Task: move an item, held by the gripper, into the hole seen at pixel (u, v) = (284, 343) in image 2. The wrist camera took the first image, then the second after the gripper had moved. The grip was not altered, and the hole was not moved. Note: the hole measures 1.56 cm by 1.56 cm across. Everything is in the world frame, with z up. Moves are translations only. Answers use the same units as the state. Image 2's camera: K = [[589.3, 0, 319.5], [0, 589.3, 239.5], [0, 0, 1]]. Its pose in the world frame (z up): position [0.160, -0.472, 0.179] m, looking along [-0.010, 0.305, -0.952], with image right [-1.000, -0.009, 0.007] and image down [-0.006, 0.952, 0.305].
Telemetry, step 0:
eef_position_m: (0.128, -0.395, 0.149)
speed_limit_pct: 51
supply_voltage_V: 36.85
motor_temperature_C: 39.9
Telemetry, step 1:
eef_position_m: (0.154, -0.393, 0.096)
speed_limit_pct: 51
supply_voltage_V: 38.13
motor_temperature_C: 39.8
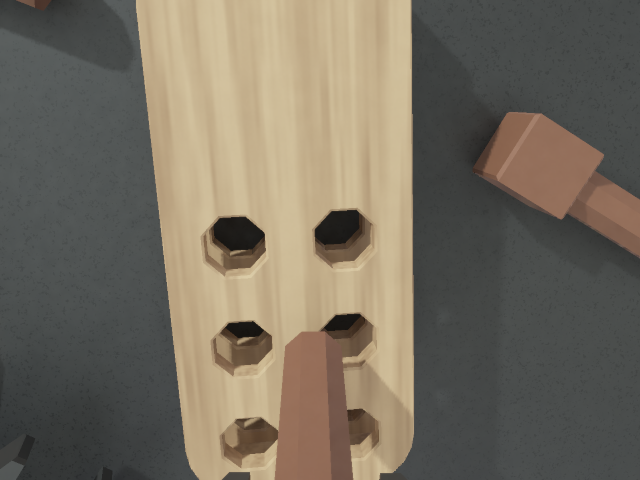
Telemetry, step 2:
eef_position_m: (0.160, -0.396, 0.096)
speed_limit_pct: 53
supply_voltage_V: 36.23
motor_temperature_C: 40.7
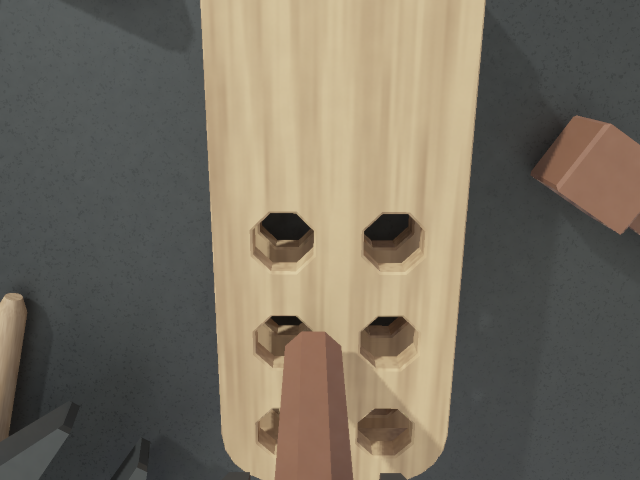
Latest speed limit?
53%
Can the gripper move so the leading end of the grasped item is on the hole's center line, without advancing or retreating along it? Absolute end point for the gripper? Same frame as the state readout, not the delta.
(0.168, -0.396, 0.096)
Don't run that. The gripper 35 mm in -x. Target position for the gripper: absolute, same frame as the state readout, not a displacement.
(0.125, -0.396, 0.096)
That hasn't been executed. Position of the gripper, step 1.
(0.154, -0.393, 0.096)
